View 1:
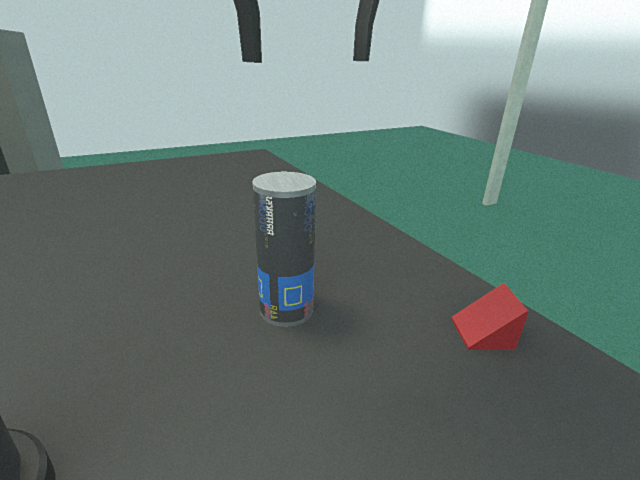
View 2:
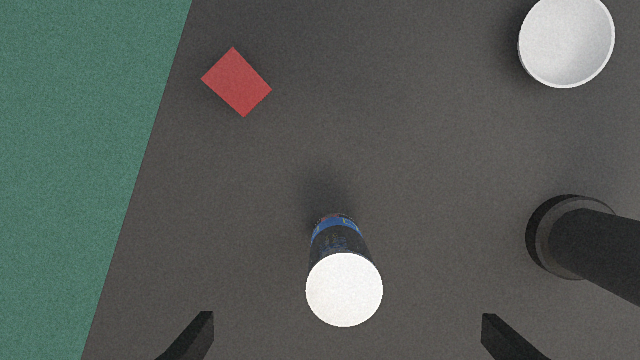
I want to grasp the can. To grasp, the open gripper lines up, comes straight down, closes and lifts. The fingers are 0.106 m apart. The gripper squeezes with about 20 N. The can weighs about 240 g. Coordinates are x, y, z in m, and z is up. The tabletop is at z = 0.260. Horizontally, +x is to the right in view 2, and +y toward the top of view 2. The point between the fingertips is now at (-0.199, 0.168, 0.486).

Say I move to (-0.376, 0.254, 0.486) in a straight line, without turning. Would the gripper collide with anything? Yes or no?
No
